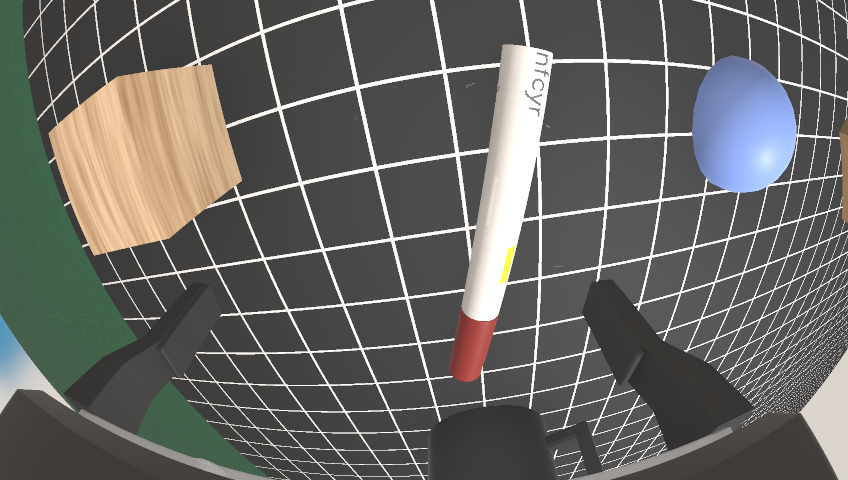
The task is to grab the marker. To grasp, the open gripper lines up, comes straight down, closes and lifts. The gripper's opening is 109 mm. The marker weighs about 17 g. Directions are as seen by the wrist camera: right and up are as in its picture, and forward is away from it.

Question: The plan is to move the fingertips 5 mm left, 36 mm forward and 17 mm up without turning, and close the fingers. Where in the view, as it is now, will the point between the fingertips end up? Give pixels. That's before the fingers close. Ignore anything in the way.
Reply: (386, 240)

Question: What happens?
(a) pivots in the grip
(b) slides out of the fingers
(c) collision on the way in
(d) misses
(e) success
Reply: e

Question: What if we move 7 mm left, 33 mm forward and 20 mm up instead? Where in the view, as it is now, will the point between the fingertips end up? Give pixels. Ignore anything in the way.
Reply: (379, 232)

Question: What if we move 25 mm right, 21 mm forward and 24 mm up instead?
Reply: (473, 218)
